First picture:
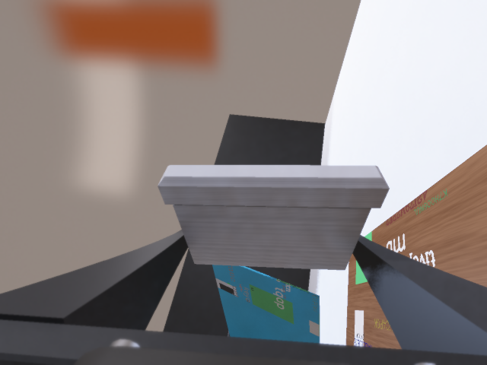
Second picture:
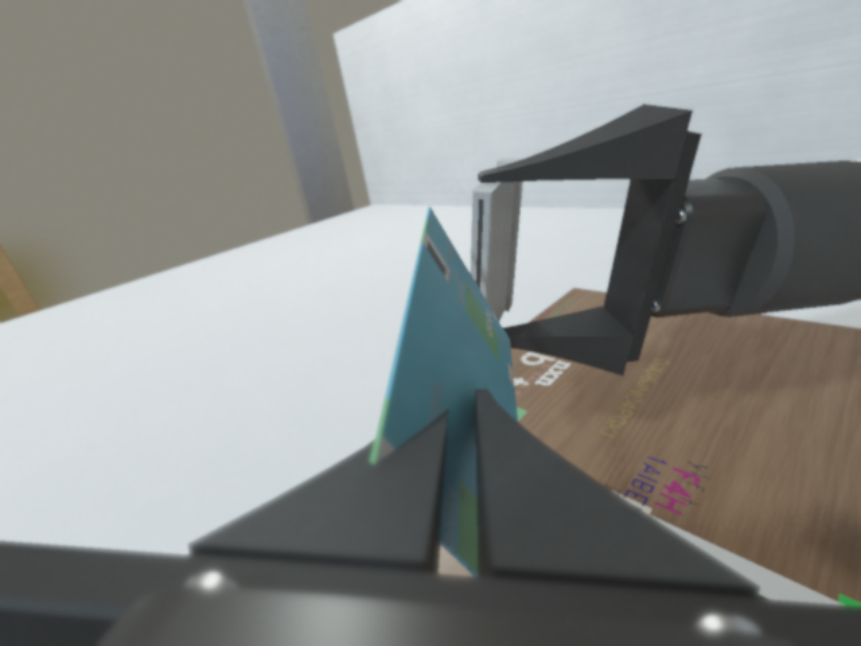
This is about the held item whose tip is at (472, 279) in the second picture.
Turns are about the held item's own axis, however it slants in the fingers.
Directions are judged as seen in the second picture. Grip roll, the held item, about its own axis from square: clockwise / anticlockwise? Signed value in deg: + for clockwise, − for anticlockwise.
-29
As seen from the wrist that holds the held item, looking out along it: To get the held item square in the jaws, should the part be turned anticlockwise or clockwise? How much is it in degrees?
clockwise, 29°
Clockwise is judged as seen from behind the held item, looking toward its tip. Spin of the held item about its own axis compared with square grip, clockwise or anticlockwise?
anticlockwise
